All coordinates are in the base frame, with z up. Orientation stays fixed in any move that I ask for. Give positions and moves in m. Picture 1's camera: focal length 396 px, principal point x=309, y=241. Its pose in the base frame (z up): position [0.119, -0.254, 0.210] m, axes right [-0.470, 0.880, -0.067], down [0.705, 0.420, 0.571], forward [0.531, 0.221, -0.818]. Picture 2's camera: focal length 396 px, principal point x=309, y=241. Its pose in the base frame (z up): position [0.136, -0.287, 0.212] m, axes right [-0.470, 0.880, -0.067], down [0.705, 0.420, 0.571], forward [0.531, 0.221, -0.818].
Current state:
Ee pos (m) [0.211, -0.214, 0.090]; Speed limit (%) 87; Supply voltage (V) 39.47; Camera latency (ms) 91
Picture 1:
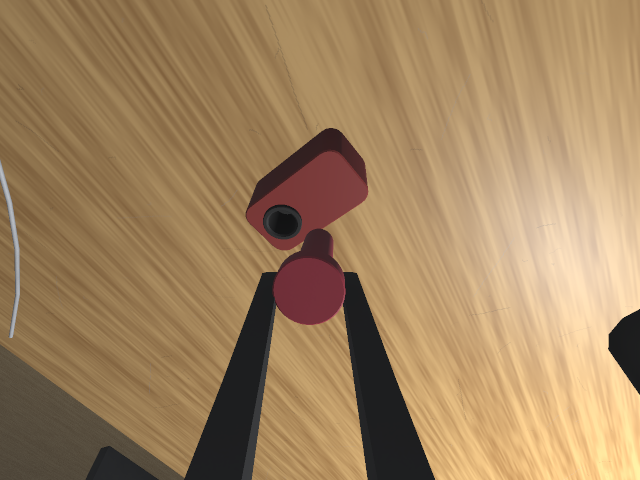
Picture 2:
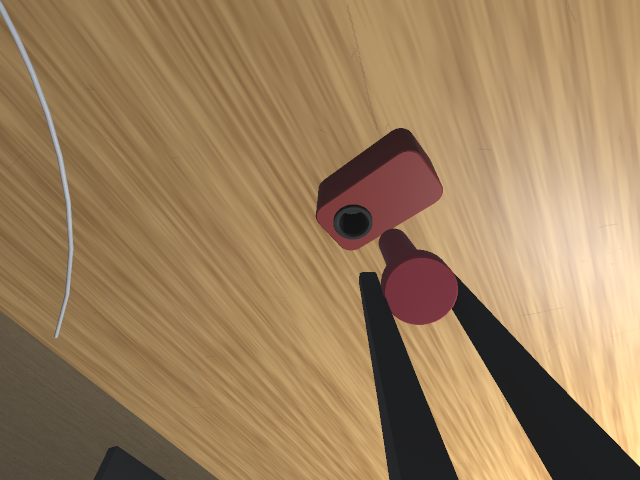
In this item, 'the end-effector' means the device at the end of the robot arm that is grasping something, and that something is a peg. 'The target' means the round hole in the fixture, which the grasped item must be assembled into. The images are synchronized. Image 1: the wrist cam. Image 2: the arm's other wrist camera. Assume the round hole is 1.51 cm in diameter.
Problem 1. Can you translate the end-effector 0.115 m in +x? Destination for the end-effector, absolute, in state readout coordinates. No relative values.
[0.326, -0.214, 0.090]
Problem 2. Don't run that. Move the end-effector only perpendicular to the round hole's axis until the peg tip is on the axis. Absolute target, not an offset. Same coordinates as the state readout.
[0.218, -0.233, 0.090]
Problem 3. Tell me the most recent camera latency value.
91 ms
